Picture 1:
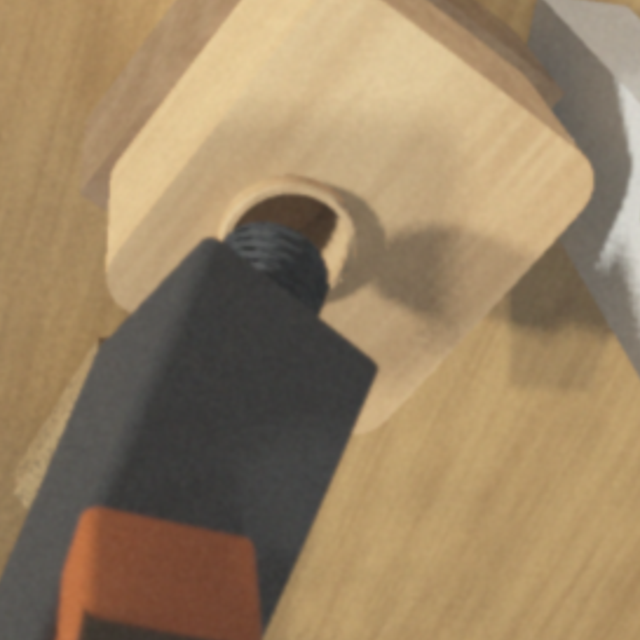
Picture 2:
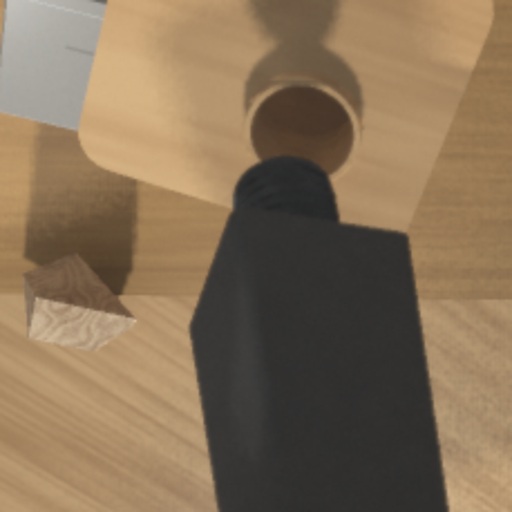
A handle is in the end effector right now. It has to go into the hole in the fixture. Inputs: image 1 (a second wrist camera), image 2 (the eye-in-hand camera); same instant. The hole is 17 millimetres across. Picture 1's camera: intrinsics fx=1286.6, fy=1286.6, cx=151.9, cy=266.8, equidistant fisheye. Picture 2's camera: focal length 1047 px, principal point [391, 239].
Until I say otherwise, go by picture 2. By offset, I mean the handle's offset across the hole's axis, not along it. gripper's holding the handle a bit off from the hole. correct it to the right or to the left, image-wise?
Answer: to the right

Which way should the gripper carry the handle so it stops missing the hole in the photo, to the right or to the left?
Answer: It should carry it to the right.

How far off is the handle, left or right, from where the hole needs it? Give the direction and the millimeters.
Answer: 1.2 mm left

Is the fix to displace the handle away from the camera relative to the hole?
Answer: No

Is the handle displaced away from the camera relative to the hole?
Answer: Yes

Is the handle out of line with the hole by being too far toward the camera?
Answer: No

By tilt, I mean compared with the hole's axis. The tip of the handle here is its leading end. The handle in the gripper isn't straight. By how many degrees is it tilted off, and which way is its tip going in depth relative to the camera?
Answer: 14°, tip toward the camera

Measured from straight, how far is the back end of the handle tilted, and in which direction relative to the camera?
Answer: 14°, away from the camera

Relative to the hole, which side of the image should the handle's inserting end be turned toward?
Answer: Right
